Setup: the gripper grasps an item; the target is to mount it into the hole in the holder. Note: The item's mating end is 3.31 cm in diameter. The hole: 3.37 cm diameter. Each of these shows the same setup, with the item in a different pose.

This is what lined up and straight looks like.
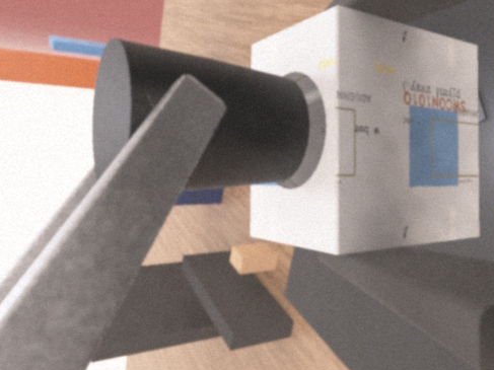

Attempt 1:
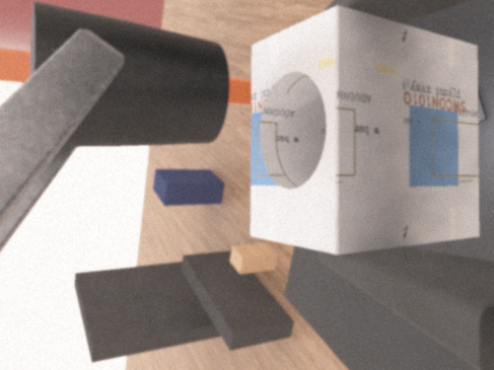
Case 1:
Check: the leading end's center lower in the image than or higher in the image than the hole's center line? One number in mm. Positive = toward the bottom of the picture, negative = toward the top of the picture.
-8.6

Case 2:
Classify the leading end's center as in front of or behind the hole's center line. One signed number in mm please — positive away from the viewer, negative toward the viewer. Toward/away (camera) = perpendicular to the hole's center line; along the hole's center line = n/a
18.6
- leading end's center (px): (209,93)
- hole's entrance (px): (289,130)
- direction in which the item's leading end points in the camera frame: [0.84, 0.01, 0.54]
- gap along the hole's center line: 17.1 mm

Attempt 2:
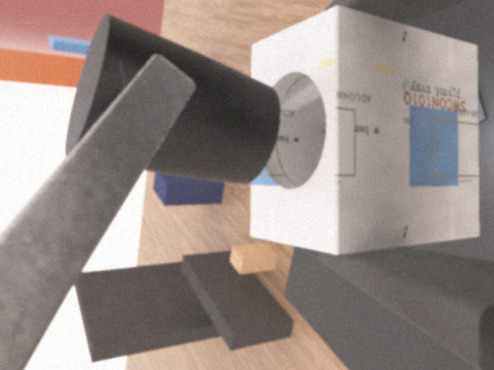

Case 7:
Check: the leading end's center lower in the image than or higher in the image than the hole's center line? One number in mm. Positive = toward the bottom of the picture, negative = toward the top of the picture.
1.8

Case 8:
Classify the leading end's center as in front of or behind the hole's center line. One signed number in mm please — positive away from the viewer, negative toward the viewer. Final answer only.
7.2
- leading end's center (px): (252,134)
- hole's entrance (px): (289,130)
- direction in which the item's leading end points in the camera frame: [0.80, 0.22, 0.55]
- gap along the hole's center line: 8.0 mm

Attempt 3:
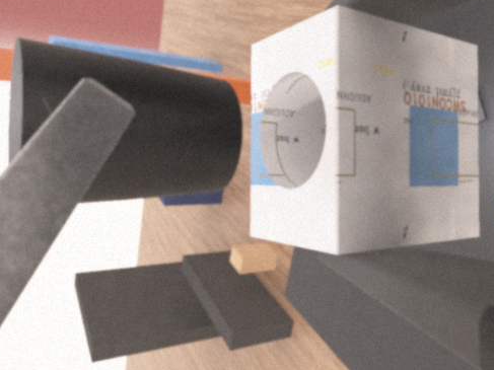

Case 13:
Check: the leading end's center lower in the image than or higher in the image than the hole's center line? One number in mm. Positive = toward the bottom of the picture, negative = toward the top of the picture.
2.7

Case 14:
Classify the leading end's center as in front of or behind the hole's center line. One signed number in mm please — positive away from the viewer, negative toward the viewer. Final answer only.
2.7
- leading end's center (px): (216,135)
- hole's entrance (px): (289,130)
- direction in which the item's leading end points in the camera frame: [0.80, 0.02, 0.59]
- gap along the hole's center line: 21.5 mm

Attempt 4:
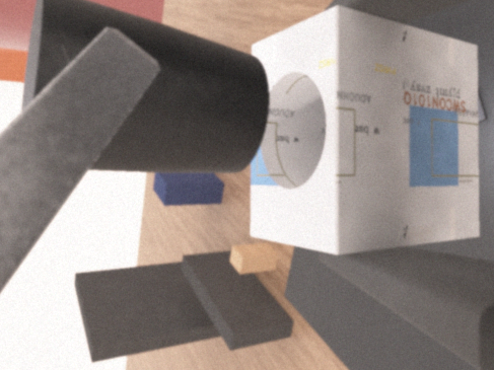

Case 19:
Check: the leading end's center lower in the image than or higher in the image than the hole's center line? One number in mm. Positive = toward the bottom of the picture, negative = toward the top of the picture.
-3.3

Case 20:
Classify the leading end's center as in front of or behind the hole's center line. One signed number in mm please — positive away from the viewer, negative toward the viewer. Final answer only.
-6.6
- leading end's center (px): (239,113)
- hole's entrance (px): (289,130)
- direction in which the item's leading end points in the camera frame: [0.81, 0.09, 0.57]
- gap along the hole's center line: 19.9 mm

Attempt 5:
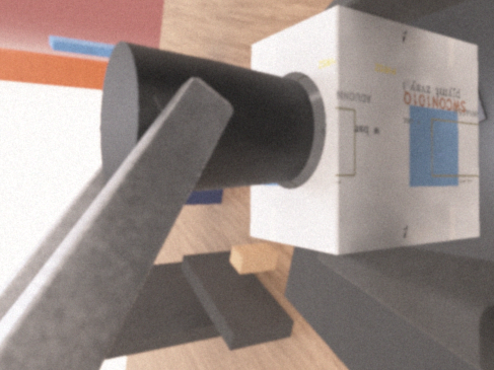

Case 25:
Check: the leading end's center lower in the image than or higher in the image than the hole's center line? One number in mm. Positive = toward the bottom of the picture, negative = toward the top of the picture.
0.2

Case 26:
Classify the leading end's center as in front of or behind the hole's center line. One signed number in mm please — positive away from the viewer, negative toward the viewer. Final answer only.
0.1
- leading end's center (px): (283,130)
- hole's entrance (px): (289,130)
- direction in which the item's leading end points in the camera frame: [0.81, 0.02, 0.58]
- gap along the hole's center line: 2.0 mm
